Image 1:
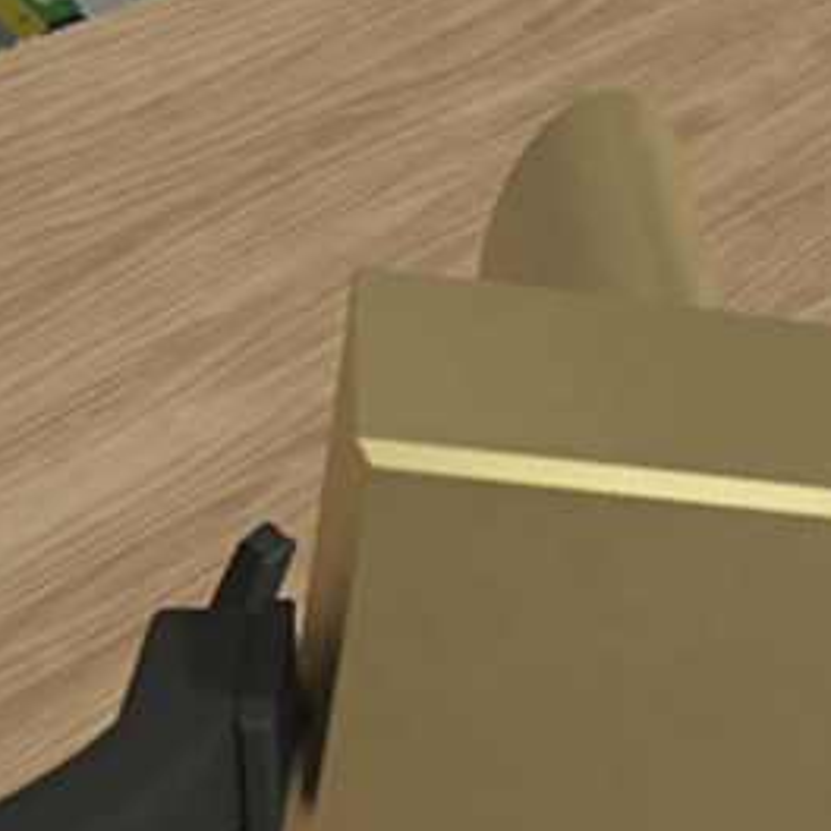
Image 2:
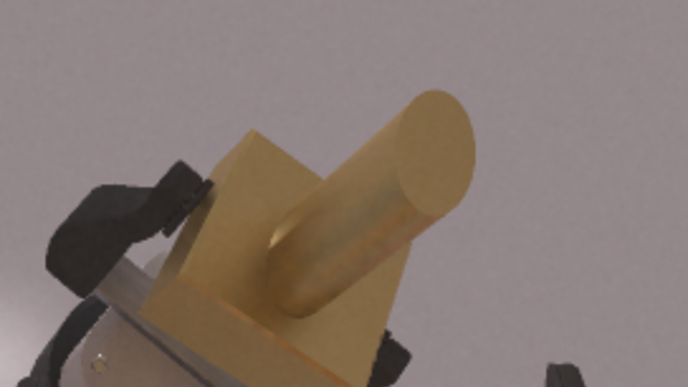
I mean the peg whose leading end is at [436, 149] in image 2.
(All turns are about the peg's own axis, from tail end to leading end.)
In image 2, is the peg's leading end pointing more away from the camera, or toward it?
toward

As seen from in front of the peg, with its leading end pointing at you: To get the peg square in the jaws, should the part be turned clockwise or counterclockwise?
clockwise

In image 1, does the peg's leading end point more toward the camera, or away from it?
away

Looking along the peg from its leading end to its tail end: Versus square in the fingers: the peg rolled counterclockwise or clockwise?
counterclockwise
